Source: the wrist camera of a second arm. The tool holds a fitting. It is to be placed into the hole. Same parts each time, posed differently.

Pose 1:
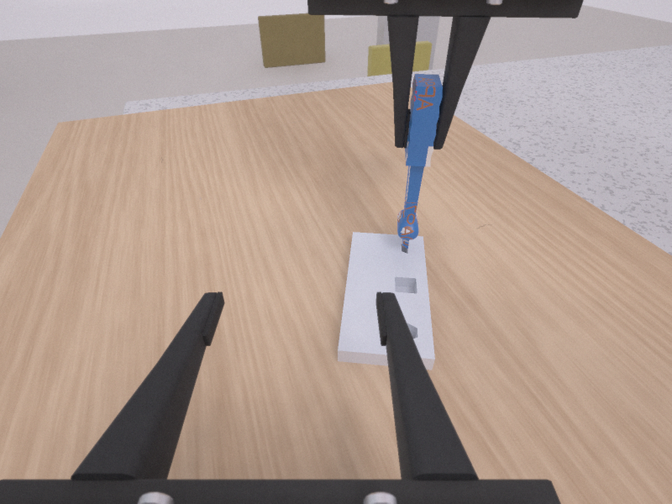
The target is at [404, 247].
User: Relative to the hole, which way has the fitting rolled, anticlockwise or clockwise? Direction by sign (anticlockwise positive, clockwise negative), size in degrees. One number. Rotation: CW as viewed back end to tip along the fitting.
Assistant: 0
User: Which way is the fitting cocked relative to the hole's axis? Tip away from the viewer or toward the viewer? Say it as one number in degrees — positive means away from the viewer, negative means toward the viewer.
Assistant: 0
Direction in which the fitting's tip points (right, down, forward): [0.01, 0.76, 0.65]

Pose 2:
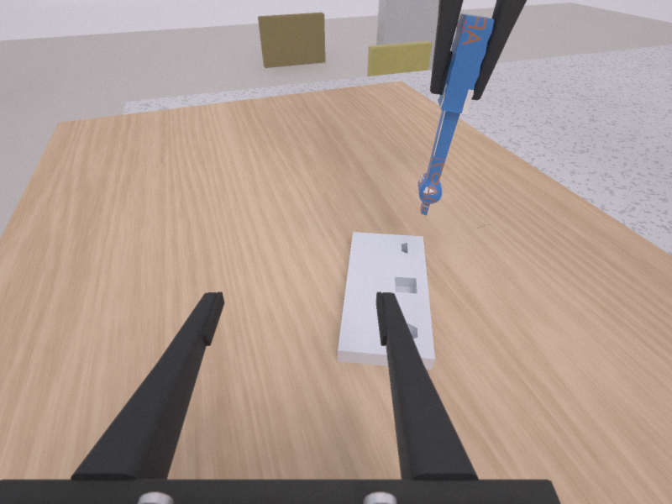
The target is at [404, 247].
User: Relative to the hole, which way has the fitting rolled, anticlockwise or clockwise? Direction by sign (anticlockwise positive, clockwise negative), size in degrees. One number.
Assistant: -2
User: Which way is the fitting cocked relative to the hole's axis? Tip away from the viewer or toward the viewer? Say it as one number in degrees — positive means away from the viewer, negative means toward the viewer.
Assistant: -7
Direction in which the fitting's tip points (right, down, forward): [-0.11, 0.82, 0.56]

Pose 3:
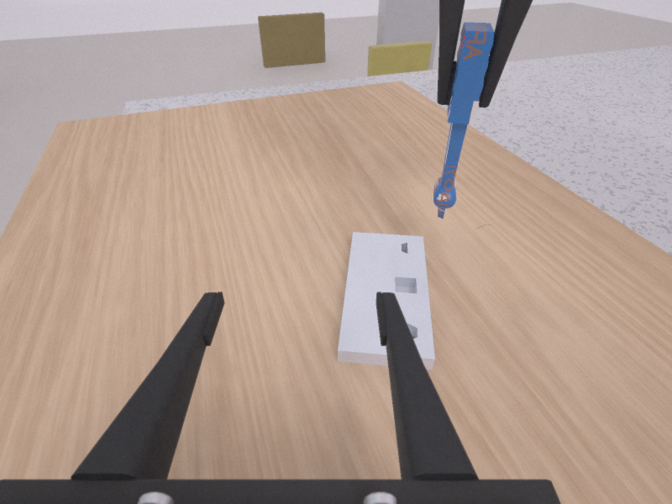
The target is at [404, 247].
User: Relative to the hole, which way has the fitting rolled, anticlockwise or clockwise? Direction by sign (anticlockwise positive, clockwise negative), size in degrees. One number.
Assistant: -6
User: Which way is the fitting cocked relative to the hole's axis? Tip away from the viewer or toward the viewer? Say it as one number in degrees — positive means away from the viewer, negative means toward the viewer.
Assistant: 0
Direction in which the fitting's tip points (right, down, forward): [0.01, 0.76, 0.65]

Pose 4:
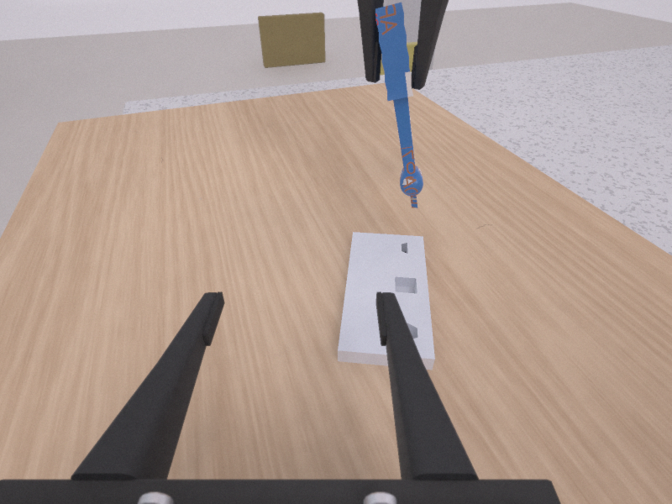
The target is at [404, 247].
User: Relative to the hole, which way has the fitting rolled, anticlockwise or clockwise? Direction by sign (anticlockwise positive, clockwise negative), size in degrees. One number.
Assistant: -1
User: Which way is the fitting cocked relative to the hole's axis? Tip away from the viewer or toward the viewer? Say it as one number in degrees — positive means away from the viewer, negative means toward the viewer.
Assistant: -11
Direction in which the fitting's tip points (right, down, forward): [0.21, 0.88, 0.43]
